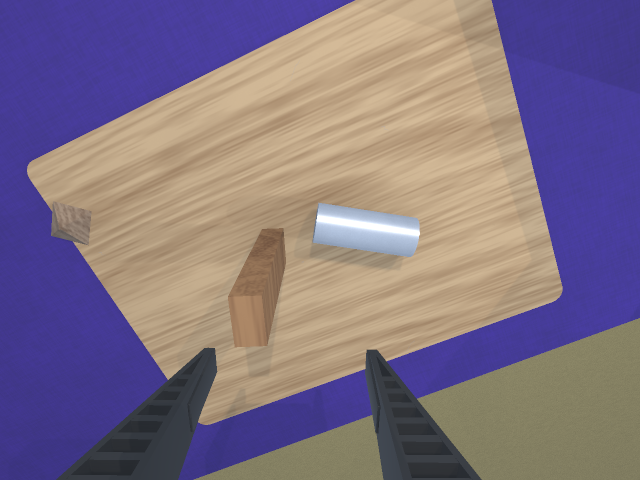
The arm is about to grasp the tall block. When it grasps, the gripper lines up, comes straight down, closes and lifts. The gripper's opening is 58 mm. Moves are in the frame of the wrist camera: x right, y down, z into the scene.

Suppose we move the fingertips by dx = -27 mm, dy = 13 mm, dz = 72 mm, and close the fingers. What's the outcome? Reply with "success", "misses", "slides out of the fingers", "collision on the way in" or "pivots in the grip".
misses

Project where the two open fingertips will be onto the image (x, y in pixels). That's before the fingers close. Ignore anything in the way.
(204, 342) and (303, 343)
